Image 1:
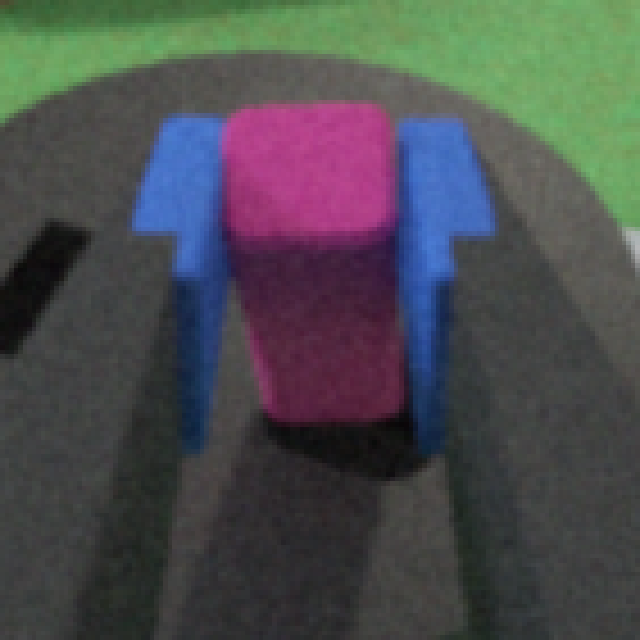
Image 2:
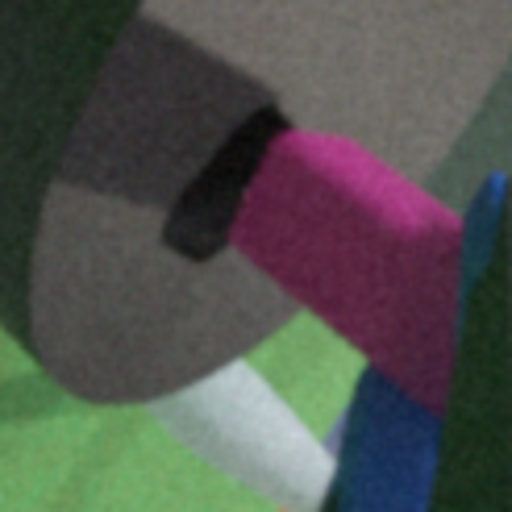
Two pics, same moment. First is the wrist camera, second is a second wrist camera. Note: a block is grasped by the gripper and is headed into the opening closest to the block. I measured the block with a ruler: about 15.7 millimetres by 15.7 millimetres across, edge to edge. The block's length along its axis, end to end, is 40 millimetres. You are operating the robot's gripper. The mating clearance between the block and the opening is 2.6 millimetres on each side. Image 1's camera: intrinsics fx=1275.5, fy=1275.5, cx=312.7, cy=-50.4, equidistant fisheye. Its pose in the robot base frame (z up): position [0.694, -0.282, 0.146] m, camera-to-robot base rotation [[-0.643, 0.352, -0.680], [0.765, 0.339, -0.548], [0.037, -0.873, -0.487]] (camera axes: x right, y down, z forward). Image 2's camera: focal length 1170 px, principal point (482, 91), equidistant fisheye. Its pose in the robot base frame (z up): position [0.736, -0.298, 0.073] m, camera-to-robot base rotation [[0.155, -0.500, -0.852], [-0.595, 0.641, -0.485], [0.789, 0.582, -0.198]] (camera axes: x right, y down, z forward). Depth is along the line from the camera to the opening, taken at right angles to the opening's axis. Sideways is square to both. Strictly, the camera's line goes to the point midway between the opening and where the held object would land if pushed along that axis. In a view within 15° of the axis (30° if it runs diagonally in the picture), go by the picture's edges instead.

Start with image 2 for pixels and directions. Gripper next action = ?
Swing the block's tail end 12° further from the camera, pivoting on its tip. Twist it 22° clockwise, as seen from its tail end. Shift the block 3.9 mm toward the bottom of the picture. Then guide it straight in.
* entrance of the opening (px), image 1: (363, 398)
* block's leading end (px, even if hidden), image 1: (333, 362)
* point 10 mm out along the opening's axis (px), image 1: (366, 347)
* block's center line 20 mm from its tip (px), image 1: (321, 277)
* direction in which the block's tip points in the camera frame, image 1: [0.07, 0.70, 0.71]
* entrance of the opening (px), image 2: (235, 187)
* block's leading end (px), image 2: (288, 188)
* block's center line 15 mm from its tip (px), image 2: (378, 259)
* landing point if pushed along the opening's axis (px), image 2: (255, 161)
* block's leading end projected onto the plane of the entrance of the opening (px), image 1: (332, 389)
